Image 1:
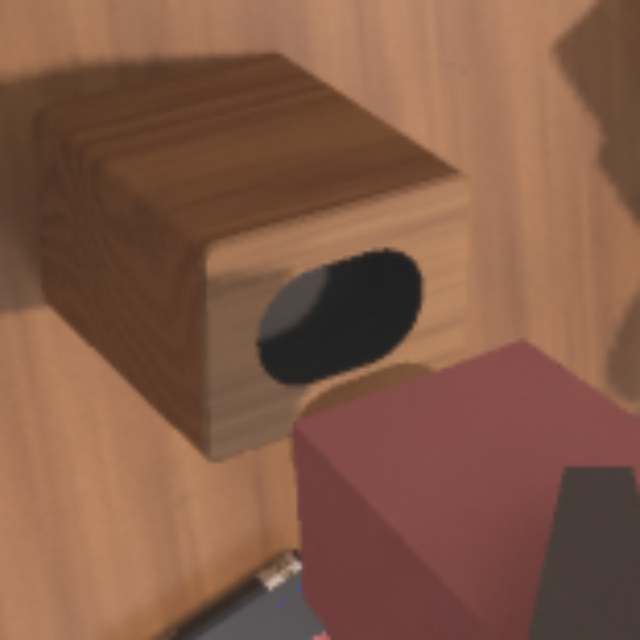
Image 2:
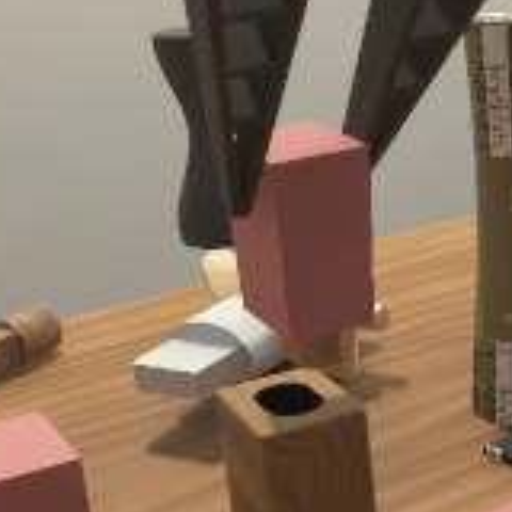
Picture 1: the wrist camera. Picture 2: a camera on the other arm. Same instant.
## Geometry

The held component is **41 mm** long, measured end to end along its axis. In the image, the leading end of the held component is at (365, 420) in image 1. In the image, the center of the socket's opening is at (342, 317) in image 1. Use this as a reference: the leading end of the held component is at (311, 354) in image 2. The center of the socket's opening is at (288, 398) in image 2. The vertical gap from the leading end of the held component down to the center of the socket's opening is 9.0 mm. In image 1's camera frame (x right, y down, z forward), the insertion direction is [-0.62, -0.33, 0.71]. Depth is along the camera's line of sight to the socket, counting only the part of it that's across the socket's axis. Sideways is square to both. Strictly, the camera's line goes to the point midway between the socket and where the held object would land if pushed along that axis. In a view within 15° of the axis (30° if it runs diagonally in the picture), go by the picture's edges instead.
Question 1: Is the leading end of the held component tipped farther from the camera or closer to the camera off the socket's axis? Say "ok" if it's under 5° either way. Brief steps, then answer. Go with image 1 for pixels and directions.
Leading end at (365, 420)
20 mm back along its center line: (496, 544)
If it were straight, that would be at (506, 540)
The difference has a component of 5.5 px closer to the camera
At about 8.54 px/mm, that's 5.5 / 8.54 = 0.6 mm
Its rear end leans asin(0.6 / 20) = 2° that way, so its leading end points farther from the camera
Final answer: ok

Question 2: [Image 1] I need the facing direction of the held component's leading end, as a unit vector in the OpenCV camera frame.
[-0.58, -0.34, 0.74]

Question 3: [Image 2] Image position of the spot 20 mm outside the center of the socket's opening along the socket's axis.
(276, 299)

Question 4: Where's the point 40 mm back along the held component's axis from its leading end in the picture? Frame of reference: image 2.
(291, 145)

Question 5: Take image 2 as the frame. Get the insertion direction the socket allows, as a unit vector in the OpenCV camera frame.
[0.08, 0.95, 0.32]

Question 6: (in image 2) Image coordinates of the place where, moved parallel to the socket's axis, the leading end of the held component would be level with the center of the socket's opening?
(316, 398)

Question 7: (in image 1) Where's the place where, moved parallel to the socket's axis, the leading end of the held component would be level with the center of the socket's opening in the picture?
(309, 372)
